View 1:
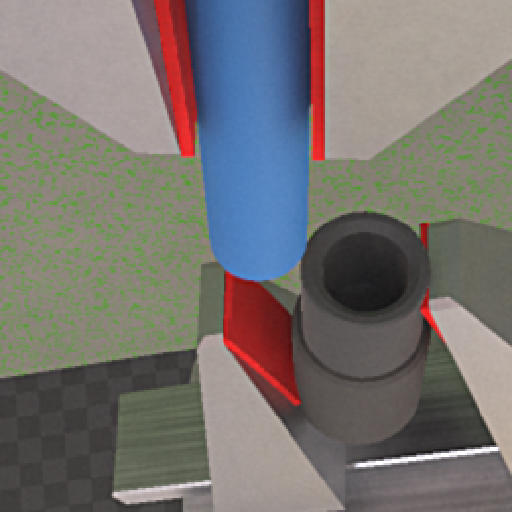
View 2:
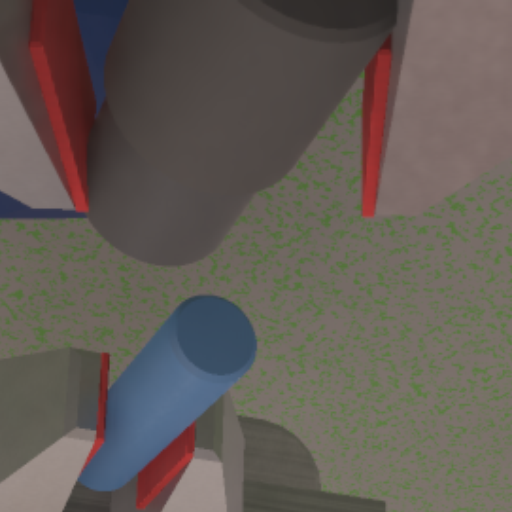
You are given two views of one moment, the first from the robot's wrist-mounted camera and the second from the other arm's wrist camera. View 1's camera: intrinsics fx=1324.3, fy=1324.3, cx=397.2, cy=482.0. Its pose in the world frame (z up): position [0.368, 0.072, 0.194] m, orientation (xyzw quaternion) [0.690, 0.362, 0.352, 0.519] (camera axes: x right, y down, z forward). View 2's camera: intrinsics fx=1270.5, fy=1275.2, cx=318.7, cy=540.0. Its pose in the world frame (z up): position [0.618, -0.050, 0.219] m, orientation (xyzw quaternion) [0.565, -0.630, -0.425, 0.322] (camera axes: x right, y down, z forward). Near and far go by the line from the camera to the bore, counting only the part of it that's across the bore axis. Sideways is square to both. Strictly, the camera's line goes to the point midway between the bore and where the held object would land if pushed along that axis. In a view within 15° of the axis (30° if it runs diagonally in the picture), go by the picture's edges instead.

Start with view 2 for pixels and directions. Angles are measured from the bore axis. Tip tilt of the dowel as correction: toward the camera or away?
As correction, the tip should be tilted 2° away from the camera.

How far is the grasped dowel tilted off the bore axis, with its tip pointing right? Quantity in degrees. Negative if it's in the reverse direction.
2

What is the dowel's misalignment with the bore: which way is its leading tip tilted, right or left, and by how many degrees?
Right, 2 degrees

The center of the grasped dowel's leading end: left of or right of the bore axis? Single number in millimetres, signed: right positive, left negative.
14.7

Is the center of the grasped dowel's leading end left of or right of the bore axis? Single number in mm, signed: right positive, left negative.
14.7
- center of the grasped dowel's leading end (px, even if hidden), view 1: [258, 240]
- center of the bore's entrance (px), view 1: [366, 267]
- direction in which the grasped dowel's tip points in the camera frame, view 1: [-0.08, 0.36, 0.93]
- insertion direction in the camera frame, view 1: [-0.05, 0.32, 0.95]
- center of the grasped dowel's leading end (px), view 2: [215, 336]
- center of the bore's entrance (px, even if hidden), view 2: [154, 194]
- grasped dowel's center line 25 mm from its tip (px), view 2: [153, 401]
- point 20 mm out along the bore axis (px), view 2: [107, 278]
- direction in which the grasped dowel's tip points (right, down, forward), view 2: [0.42, -0.23, -0.88]
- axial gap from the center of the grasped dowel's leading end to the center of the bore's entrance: 17.7 mm
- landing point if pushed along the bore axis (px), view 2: [268, 270]
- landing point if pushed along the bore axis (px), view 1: [264, 306]
